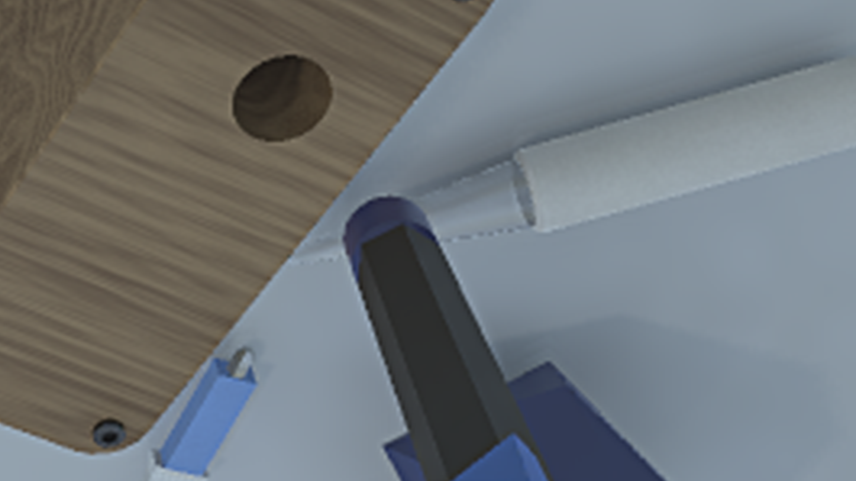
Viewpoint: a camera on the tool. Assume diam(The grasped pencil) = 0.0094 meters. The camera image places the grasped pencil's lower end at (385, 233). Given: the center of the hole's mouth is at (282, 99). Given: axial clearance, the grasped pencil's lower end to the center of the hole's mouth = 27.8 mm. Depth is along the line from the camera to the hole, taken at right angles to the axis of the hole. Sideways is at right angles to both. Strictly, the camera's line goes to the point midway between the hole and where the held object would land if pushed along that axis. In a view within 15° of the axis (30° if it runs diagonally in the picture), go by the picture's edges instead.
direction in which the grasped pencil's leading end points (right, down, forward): [0.05, -0.39, 0.92]
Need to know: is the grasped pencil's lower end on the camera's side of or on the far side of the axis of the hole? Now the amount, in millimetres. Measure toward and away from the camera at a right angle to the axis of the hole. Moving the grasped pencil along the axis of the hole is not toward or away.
2.3 mm to the far side
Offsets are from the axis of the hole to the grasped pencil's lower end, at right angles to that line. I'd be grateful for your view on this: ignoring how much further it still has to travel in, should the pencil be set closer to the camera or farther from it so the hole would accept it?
closer
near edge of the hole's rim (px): (265, 60)
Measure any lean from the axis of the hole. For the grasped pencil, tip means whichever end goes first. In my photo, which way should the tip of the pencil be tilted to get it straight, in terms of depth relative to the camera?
Toward the camera
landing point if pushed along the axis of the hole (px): (324, 97)
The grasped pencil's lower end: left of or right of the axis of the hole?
right
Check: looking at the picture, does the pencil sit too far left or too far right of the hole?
Too far right
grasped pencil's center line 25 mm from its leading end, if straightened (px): (452, 383)
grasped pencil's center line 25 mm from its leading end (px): (423, 325)
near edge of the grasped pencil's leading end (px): (373, 204)
